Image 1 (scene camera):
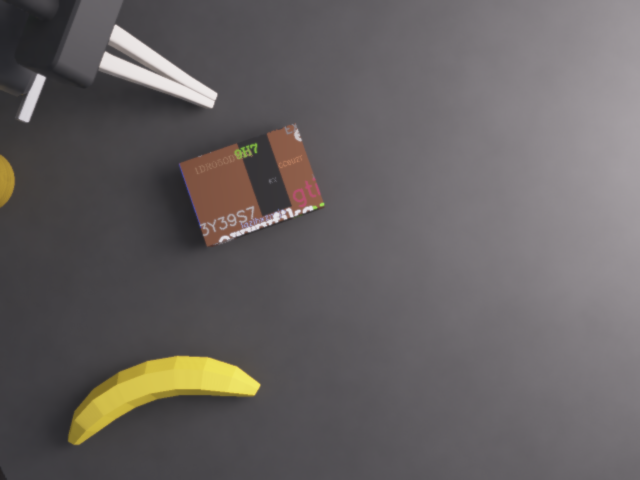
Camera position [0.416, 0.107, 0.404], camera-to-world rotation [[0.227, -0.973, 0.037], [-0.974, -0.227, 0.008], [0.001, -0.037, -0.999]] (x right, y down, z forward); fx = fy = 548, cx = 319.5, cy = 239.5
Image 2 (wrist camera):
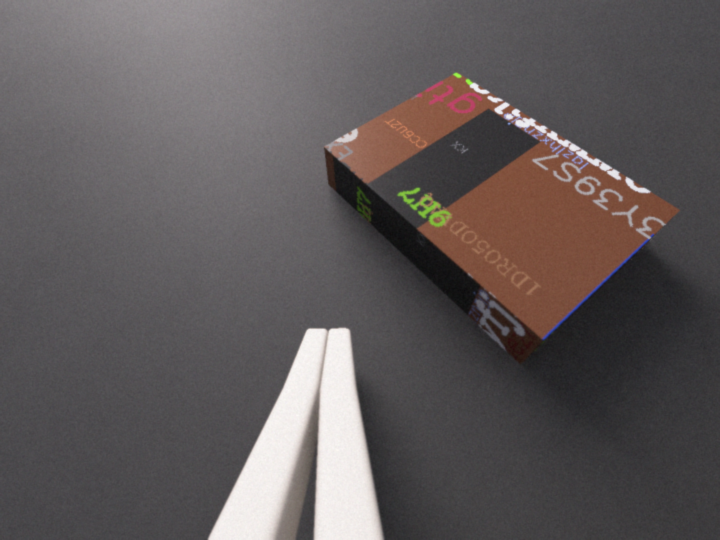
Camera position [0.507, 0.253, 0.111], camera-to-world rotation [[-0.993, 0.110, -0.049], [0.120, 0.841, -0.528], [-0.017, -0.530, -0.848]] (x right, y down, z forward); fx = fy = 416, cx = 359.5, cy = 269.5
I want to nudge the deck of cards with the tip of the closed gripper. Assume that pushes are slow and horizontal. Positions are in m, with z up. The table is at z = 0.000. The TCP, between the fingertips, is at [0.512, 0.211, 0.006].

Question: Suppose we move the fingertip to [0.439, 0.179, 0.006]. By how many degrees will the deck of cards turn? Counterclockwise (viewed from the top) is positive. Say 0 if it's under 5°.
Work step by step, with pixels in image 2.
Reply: The push goes from [329, 348] to [551, 225].
In image 2, it goes mostly right.
The center of mass is at [483, 195]. Projected to the push's height, it's at [481, 202].
The push's line passes below the center of mass.
Pushing right, below the center of mass, turns it counterclockwise.
Answer: 41

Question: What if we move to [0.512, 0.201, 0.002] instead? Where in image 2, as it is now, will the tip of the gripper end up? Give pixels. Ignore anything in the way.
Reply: [327, 320]
